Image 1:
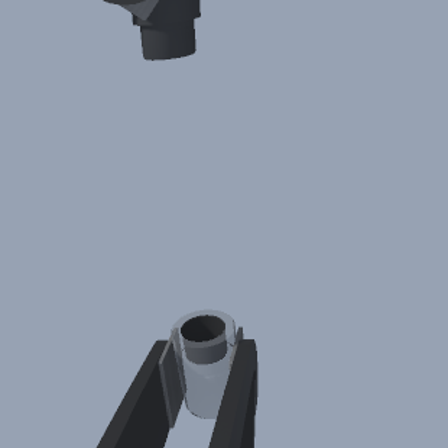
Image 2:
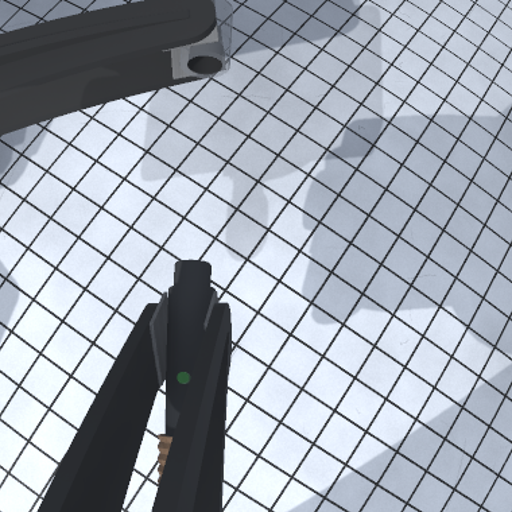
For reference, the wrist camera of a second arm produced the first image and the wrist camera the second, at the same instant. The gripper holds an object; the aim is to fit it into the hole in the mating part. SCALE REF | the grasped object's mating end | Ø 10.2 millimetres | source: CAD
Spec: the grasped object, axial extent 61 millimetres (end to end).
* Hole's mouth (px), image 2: (204, 65)
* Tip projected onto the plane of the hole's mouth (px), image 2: (204, 65)
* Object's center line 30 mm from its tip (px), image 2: (189, 373)
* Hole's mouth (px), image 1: (202, 328)
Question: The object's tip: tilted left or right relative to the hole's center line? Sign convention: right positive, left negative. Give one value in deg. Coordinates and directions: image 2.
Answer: 0
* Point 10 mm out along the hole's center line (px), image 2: (202, 92)
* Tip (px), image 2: (193, 263)
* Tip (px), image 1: (169, 55)
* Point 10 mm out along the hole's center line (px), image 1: (197, 292)
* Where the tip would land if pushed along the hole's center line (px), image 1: (202, 328)
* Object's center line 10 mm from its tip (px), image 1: (165, 5)
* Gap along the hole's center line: 64.4 mm
